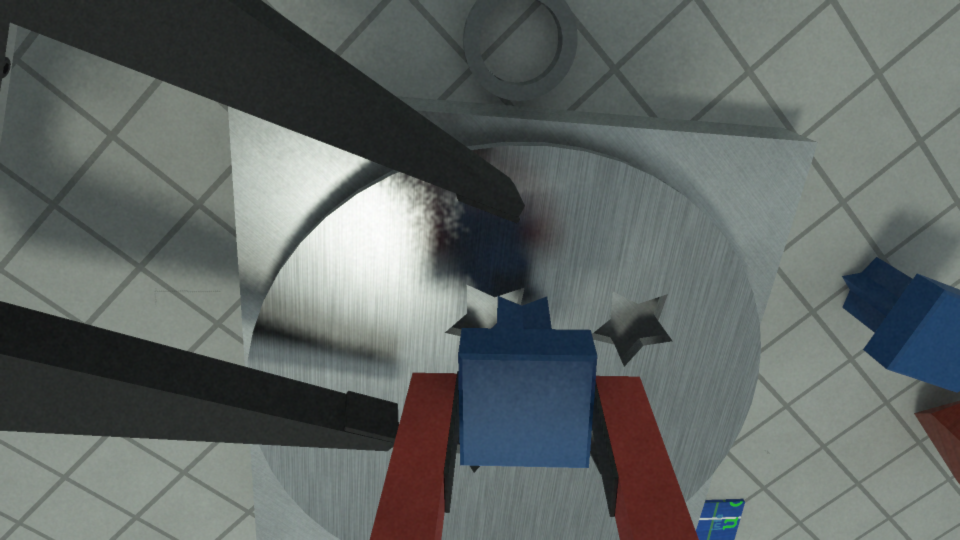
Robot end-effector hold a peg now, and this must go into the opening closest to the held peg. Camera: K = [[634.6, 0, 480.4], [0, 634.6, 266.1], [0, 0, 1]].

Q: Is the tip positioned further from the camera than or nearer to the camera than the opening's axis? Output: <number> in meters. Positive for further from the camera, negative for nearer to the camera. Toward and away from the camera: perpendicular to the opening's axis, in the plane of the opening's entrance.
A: -0.002
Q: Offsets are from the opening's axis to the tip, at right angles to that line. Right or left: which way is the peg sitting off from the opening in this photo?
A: right
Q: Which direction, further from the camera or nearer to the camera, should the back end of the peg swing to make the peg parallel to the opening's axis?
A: Further
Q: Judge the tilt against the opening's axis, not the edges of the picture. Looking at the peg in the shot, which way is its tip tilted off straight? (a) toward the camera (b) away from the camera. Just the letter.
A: b
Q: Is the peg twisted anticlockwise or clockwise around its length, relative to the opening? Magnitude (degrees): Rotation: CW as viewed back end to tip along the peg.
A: Anticlockwise, 6°
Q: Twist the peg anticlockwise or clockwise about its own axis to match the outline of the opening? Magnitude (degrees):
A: Clockwise, 6°
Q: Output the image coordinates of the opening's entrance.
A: (491, 321)
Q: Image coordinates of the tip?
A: (521, 324)
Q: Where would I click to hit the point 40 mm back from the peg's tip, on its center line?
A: (525, 402)
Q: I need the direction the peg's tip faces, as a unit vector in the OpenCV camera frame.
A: [0.04, -0.38, 0.92]
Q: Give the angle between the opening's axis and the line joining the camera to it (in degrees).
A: 30°
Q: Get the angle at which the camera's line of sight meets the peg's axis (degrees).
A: 27°
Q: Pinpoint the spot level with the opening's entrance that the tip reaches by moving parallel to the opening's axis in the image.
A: (516, 308)
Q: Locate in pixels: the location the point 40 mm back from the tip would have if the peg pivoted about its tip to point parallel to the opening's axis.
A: (546, 407)
